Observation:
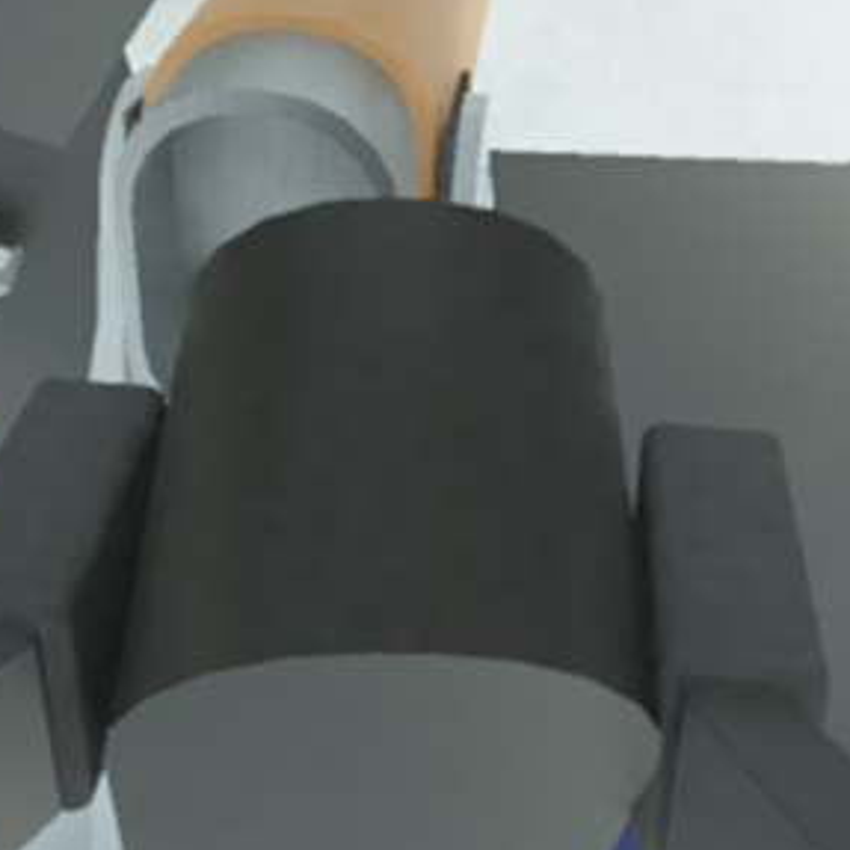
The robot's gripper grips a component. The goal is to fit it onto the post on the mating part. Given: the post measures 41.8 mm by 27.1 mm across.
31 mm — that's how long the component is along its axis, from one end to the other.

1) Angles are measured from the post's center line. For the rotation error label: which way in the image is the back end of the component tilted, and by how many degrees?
Right, 11.0°
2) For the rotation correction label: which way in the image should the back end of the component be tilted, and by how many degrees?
Left, 11.0°
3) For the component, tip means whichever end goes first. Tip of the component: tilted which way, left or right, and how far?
11.0° to the left
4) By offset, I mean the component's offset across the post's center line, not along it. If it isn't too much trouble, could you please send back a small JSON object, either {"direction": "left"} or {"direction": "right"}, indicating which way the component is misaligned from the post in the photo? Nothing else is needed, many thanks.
{"direction": "right"}
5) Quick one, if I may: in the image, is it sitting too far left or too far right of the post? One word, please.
right
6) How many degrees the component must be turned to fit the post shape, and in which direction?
5.1° counterclockwise
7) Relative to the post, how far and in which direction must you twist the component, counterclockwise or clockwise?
Twist it 5.1° counterclockwise.
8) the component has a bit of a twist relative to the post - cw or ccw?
cw
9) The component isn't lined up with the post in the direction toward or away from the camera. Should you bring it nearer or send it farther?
Farther
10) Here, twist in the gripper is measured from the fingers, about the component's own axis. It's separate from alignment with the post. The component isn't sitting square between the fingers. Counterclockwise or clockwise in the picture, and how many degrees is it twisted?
Clockwise, 6.1°
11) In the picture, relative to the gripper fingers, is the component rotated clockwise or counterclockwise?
It's rotated clockwise.
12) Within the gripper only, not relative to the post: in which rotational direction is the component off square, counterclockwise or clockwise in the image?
Clockwise
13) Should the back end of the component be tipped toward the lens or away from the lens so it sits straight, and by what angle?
Toward the lens, 15.8°
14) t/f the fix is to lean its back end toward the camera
true
